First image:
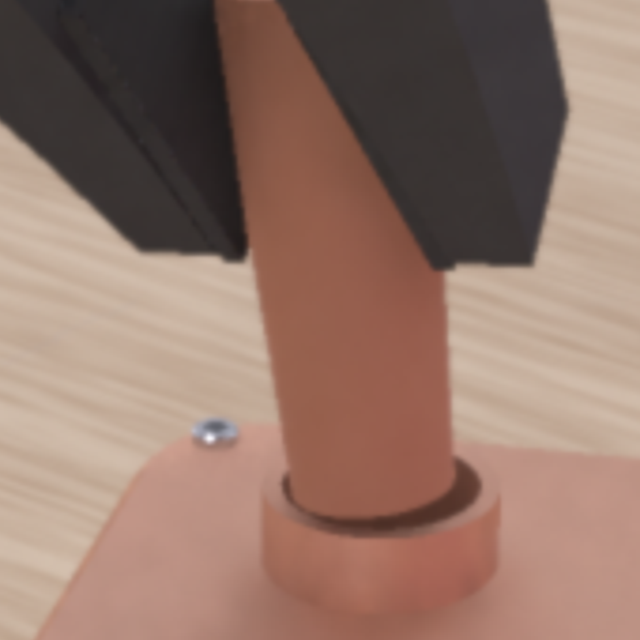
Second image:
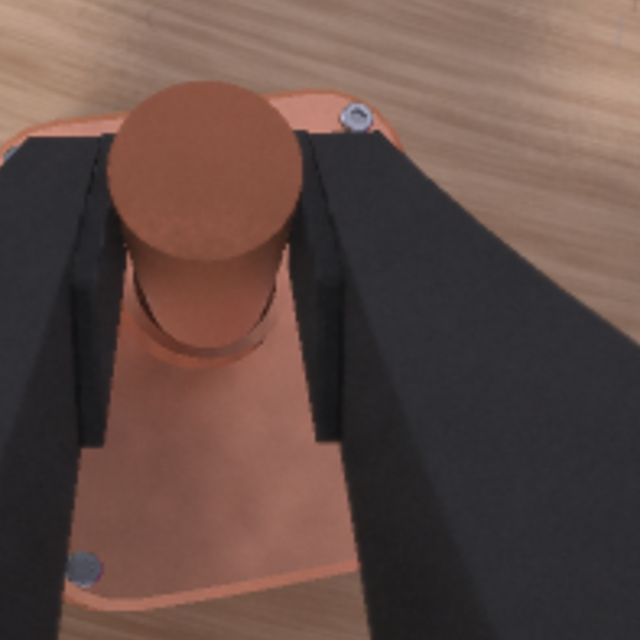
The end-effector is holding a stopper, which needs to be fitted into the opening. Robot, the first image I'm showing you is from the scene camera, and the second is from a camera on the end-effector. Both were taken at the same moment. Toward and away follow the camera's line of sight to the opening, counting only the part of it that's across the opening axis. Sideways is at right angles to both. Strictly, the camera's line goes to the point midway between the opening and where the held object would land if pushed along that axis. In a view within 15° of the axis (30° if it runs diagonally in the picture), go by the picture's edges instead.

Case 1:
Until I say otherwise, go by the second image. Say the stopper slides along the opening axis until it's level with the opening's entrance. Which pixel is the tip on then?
(206,293)
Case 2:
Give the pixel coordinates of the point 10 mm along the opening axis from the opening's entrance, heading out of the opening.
(217,253)
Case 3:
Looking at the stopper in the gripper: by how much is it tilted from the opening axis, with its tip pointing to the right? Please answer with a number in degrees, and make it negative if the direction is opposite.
+7
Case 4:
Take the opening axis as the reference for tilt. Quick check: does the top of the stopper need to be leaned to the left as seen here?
No.
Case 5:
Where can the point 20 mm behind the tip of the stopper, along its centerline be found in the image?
(206,240)
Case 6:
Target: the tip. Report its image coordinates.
(207,291)
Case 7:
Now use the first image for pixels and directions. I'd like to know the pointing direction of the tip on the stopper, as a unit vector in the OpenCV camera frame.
[0.08, 0.94, 0.32]
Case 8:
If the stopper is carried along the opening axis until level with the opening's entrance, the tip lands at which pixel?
(373,494)
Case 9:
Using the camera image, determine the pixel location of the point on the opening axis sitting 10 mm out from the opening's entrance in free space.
(383,366)
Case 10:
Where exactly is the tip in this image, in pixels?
(373,483)
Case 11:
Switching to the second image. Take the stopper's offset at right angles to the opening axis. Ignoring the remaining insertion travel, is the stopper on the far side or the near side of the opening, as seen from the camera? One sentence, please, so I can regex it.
It is on the near side.
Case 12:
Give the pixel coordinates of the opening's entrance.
(205,276)
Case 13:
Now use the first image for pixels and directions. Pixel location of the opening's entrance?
(381,484)
